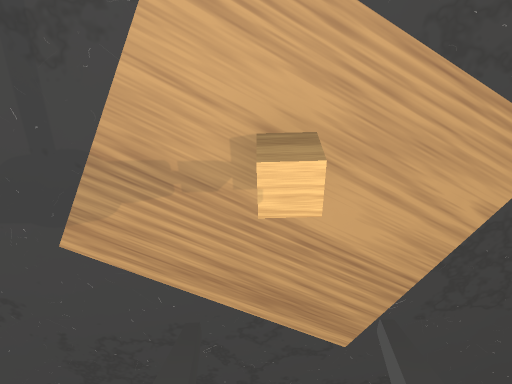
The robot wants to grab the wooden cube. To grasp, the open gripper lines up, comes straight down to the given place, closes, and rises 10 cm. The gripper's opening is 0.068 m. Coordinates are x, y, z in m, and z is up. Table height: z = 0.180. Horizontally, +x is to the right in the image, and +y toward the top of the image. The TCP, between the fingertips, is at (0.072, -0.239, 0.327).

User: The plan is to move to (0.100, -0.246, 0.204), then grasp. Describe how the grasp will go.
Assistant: A finger hits the wooden cube on the way in.

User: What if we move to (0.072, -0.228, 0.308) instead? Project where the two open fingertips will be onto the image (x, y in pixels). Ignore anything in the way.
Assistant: (204, 270) and (369, 267)

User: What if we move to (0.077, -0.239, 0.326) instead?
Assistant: (214, 324) and (390, 321)

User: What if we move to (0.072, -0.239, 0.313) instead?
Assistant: (205, 298) and (368, 295)
